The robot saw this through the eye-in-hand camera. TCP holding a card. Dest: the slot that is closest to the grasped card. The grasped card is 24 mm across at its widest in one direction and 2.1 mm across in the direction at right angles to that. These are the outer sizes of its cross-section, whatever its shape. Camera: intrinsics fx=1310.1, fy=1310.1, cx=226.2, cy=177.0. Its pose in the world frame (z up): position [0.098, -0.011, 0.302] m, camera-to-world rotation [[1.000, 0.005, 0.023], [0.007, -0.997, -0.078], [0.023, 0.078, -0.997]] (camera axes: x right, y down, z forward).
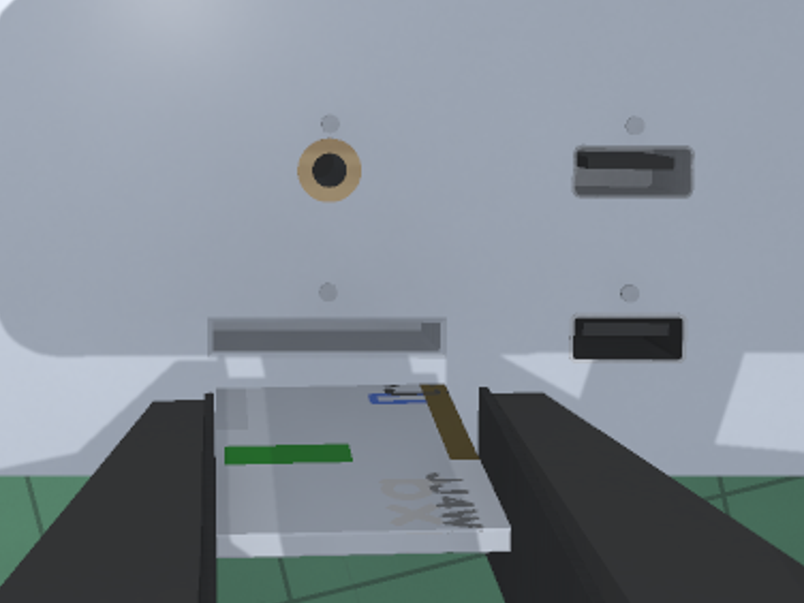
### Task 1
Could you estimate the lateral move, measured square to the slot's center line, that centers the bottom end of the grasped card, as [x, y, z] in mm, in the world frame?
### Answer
[0.4, 4.5, 0.0]
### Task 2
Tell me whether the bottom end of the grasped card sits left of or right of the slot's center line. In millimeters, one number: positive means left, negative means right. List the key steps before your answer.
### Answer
Leading end at (330, 394), slot at (327, 338)
Gap along the axis ≈ 7.4 mm
Pushed straight in, it lands at (323, 378)
Its miss has a component of 3.9 px left
Scale that way ≈ 9.03 px/mm
Offset = 3.9 / 9.03 = 0.4 mm
Answer: 0.4
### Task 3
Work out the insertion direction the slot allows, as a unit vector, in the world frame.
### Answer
[0.00, 0.00, -1.00]
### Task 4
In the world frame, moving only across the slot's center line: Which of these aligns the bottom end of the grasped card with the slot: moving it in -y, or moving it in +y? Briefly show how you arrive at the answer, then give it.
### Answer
Move right ≈ 0.4 mm, along [1.00, 0.01, 0.00]
Move down in the image ≈ -4.5 mm, along [0.01, -1.00, 0.00]
y: 0.4 × 0.01 + -4.5 × -1.0 = 4.5 mm
Answer: +y
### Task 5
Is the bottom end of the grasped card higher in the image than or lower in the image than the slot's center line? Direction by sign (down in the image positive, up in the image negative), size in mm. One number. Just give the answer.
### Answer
4.5
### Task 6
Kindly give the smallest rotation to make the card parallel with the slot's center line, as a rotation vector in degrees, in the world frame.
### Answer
[-8, 1, 0]
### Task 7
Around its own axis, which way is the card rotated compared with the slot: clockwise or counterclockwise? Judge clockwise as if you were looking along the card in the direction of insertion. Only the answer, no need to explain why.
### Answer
Counterclockwise
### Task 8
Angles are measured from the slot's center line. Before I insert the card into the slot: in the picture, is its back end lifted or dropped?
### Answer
Dropped
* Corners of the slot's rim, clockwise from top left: (213, 322), (441, 323), (440, 353), (212, 352)
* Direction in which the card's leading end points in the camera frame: [-0.01, -0.22, 0.98]
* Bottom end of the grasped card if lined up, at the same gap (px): (334, 352)
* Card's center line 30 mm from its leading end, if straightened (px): (367, 483)
